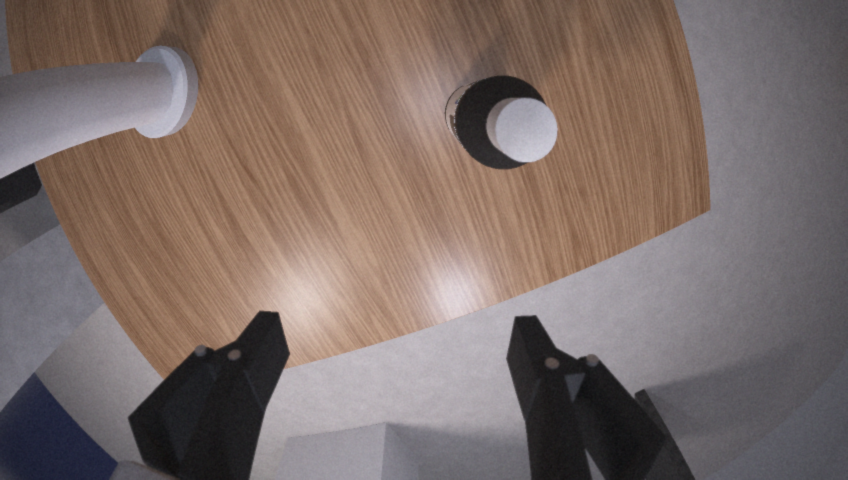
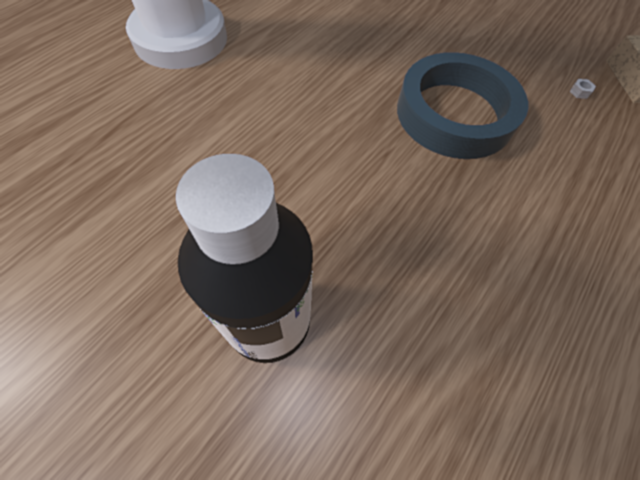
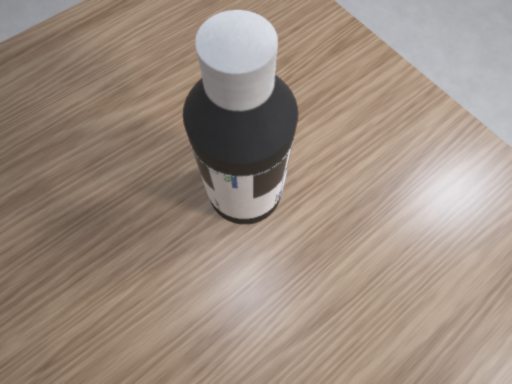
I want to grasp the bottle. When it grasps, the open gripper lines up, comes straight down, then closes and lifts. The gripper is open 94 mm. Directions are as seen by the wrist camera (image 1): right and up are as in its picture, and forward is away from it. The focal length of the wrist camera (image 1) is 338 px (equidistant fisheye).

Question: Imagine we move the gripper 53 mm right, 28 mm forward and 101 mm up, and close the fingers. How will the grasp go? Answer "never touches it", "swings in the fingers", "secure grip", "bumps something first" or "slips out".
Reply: secure grip

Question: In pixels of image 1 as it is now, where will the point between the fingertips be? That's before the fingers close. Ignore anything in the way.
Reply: [506, 118]

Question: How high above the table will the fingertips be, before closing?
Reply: 110 mm

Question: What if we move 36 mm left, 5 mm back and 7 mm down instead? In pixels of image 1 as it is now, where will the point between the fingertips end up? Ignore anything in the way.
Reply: [306, 355]

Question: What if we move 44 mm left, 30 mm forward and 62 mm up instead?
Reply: [312, 195]

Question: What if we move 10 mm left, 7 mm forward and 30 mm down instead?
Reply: [375, 397]

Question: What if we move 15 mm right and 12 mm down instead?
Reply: [431, 369]

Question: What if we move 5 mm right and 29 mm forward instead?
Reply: [409, 322]

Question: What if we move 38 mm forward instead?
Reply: [401, 318]

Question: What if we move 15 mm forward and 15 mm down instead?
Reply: [398, 361]

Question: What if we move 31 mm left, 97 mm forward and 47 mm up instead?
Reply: [361, 229]
